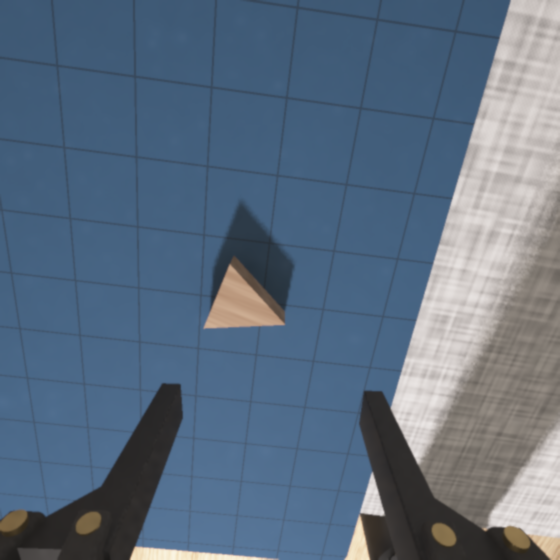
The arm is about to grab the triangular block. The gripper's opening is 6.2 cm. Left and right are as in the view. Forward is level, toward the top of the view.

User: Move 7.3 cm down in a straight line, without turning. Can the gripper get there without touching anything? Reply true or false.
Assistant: true
